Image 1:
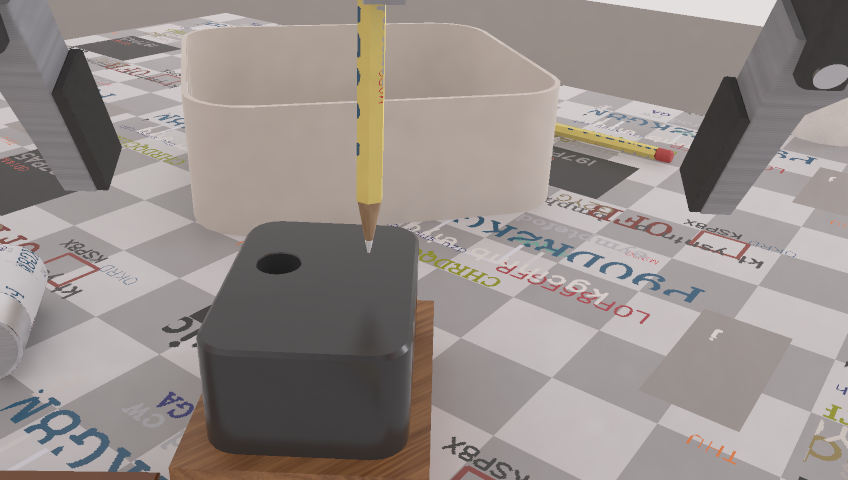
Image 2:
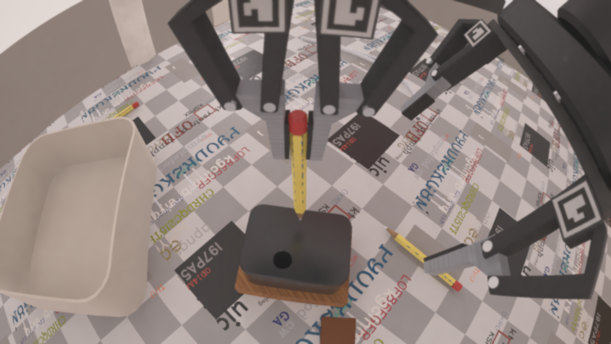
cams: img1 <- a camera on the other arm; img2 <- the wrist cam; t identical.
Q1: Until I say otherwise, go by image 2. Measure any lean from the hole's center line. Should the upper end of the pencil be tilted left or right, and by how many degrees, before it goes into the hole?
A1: Right, 3 degrees

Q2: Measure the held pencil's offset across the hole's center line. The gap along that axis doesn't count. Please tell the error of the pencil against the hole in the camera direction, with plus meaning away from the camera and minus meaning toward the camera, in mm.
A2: +26 mm

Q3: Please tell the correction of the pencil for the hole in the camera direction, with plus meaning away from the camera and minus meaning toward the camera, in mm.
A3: -26 mm

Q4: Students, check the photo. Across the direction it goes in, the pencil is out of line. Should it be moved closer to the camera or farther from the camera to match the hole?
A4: Closer

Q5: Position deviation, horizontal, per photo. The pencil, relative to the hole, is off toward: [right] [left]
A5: Right

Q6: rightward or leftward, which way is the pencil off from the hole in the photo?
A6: rightward
